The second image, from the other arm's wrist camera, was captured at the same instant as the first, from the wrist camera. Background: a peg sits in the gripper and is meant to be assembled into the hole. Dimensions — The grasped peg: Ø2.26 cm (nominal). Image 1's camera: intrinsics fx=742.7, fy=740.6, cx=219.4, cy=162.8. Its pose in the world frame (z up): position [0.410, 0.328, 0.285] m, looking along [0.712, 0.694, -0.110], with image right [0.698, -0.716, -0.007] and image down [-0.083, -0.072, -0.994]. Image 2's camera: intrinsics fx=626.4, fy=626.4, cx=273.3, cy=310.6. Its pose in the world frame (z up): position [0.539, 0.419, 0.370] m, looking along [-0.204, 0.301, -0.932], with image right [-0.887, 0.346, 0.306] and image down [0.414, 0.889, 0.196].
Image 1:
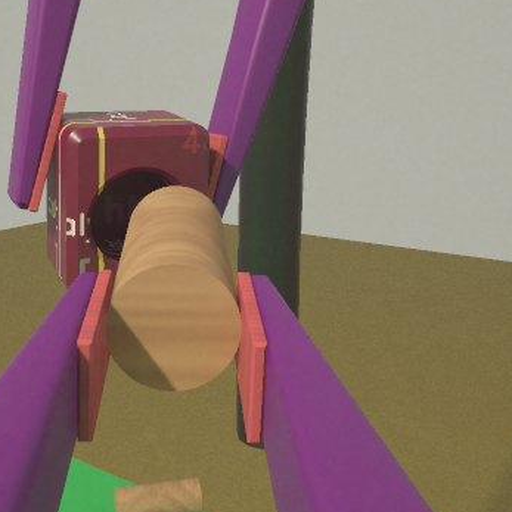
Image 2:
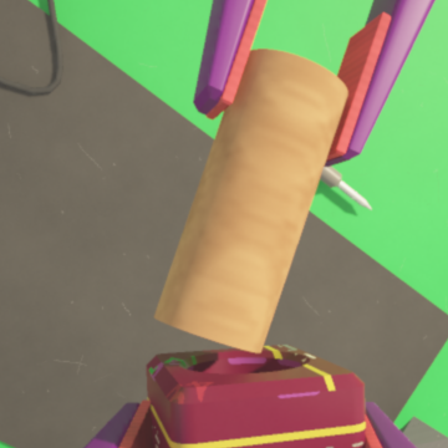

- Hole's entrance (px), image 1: (140, 220)
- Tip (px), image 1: (176, 232)
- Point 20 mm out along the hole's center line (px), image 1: (168, 245)
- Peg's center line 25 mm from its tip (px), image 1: (175, 267)
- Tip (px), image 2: (207, 334)
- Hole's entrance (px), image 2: (245, 360)
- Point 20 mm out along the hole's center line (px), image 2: (242, 262)
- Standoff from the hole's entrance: 6 mm
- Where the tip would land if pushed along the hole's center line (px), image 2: (208, 362)
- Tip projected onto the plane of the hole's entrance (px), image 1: (168, 225)

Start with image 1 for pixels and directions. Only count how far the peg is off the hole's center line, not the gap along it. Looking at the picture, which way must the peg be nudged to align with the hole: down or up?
Up

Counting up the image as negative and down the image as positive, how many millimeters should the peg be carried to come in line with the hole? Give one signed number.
-2 mm

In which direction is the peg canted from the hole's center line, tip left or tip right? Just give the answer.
Right

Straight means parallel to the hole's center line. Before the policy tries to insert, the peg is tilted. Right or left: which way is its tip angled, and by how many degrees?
Right, 21 degrees

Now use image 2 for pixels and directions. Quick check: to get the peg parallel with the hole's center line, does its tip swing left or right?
Right

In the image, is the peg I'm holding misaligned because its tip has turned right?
No
